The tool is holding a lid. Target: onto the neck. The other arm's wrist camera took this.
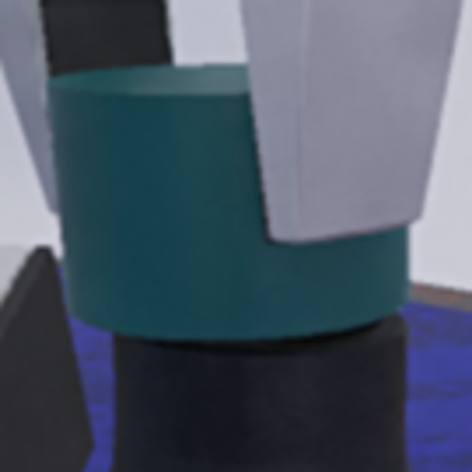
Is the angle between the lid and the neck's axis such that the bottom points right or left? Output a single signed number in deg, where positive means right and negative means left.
3
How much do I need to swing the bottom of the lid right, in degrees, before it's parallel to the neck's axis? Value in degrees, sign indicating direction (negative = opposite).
-3
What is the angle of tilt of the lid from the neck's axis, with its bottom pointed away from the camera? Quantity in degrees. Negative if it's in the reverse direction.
1
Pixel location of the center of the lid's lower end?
(241, 299)
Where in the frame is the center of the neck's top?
(261, 316)
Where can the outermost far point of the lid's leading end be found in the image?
(241, 265)
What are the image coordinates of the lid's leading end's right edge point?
(410, 293)
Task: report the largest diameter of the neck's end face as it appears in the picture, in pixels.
285 px
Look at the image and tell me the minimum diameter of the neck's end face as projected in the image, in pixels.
59 px
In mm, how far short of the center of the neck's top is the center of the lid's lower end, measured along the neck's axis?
2.0 mm
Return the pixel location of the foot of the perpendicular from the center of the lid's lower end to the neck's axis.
(261, 299)
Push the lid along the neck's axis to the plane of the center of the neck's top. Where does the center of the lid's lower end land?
(241, 316)
